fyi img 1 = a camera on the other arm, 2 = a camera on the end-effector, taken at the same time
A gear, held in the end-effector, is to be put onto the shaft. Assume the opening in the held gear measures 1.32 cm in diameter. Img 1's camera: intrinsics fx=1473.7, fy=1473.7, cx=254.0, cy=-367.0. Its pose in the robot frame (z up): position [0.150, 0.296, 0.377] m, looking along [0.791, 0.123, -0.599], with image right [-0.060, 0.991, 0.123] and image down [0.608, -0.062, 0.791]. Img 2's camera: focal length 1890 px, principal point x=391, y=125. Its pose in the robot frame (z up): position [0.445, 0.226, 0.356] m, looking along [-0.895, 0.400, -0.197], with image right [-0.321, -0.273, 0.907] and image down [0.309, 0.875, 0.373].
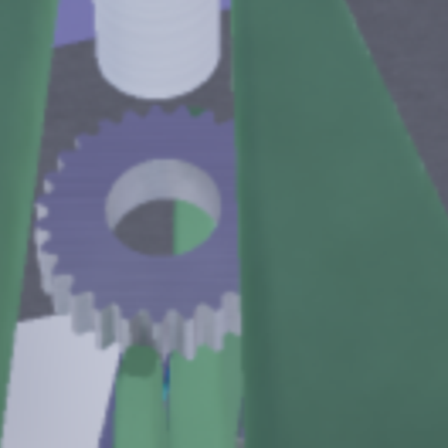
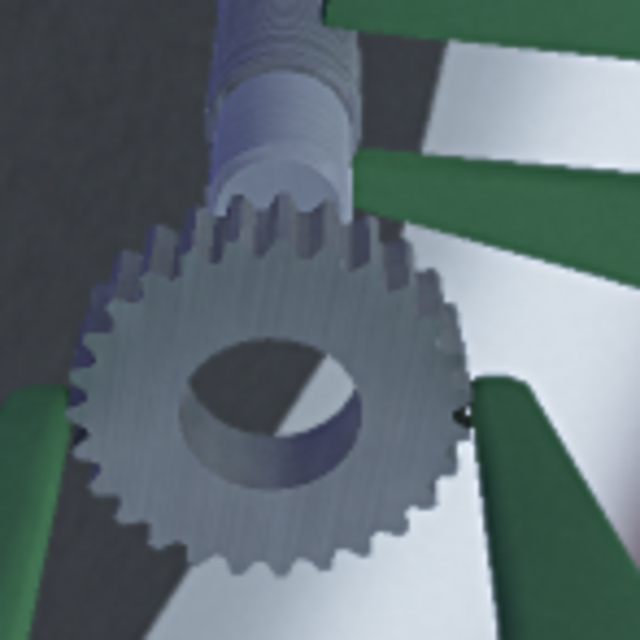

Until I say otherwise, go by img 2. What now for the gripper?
It's lined up and straight, so guide it straight on.
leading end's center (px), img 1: x=163, y=206
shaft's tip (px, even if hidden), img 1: x=158, y=56
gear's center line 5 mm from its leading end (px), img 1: x=164, y=234
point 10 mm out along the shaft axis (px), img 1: x=160, y=121
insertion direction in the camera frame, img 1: [0.01, -0.86, -0.52]
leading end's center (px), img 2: x=272, y=363
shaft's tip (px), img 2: x=279, y=215
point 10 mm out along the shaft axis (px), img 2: x=276, y=271
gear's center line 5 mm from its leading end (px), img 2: x=271, y=400
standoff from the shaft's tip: 24.3 mm
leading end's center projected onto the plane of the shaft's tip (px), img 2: x=279, y=215
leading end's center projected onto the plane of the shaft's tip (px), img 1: x=158, y=56
